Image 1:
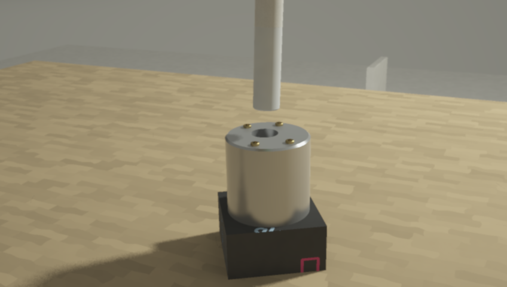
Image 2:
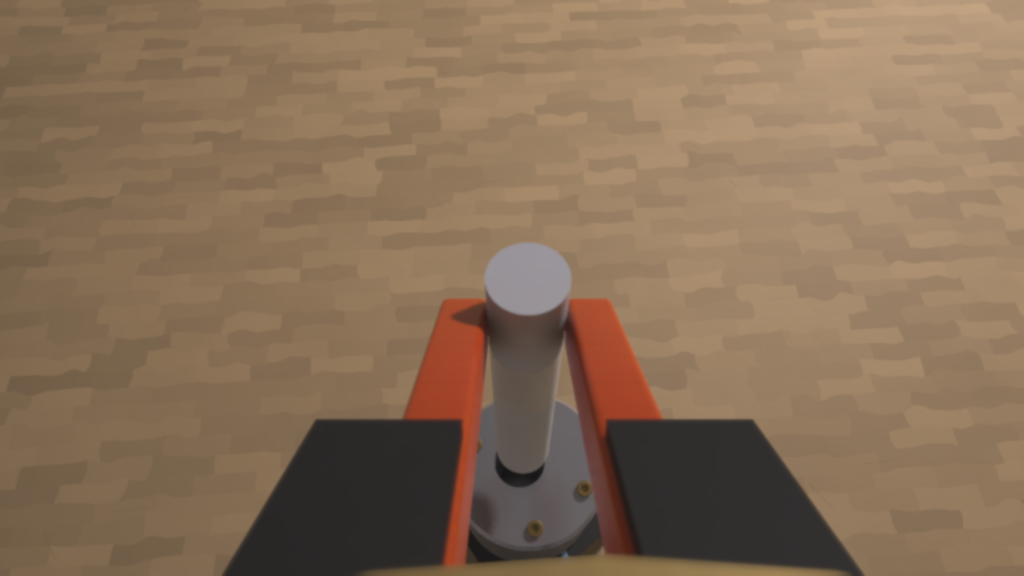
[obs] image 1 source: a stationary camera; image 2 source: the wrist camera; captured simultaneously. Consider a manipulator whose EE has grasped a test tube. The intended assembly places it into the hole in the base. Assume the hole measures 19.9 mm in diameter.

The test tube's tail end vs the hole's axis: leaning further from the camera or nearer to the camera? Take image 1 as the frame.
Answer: Further
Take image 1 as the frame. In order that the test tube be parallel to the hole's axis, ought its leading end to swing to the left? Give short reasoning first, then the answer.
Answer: Leading end at [266, 108]
50 mm back along its center line: [268, 37]
If it were straight, that would be at [265, 38]
The difference has a component of 3.0 px to the right
At about 1.46 px/mm, that's 3.0 / 1.46 = 2.1 mm
Its tail end leans asin(2.1 / 50) = 2° that way, so its leading end points to the left
Answer: No
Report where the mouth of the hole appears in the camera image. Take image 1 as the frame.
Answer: [264, 133]
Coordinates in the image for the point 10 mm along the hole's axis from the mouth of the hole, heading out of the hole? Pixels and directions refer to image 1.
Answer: [264, 119]
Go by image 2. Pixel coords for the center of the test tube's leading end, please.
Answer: [522, 448]
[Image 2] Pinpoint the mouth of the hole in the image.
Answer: [519, 461]
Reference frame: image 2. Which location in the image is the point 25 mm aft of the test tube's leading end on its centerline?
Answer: [523, 424]
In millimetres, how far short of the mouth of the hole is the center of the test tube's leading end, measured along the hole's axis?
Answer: 18.2 mm
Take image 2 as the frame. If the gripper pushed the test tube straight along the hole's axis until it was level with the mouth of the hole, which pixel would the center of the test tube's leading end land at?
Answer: [522, 459]
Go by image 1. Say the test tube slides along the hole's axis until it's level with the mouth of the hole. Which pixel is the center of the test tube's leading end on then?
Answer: [266, 132]
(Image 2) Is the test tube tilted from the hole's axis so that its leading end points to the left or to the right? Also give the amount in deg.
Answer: 0 degrees
